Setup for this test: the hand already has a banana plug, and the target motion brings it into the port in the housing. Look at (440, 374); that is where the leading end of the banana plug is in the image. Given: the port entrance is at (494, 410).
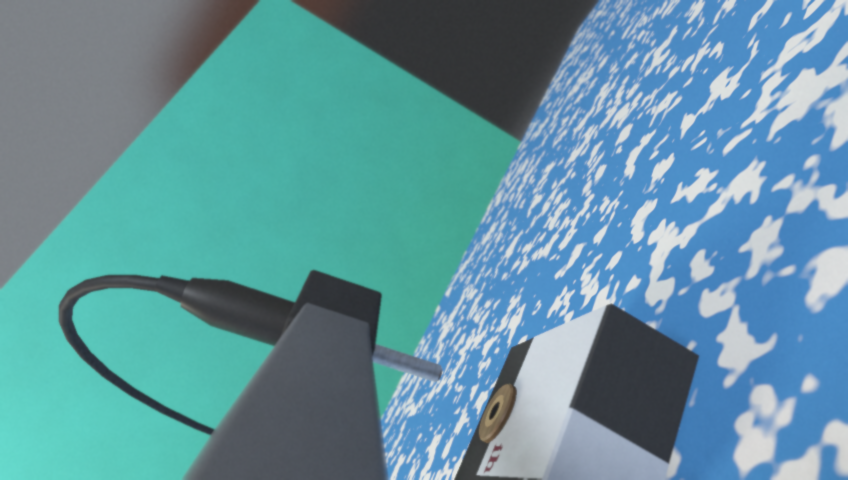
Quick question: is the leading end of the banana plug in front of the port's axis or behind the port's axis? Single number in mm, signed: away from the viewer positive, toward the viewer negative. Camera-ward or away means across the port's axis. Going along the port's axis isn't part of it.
2.4
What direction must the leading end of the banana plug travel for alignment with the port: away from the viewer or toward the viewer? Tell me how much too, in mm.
2.4 mm toward
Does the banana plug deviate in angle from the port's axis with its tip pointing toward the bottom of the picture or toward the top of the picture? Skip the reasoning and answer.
Up
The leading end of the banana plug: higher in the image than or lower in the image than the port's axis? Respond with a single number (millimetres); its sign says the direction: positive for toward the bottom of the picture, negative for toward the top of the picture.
-1.1
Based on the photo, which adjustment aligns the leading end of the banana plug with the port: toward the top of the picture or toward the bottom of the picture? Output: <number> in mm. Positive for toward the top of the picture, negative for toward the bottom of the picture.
-1.1
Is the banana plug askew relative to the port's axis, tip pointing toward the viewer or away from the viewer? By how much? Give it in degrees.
1° away
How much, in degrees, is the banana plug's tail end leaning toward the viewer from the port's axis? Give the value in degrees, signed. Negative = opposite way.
1
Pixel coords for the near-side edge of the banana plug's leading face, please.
(441, 374)
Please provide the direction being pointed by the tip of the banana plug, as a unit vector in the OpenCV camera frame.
[0.93, 0.33, 0.13]
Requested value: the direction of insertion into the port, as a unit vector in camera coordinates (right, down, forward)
[0.86, 0.51, 0.08]
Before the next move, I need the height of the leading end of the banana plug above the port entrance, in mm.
14.1
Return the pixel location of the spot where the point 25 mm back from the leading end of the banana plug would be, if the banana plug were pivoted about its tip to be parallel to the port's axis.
(343, 319)
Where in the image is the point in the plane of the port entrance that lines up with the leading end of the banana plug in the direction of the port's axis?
(493, 404)
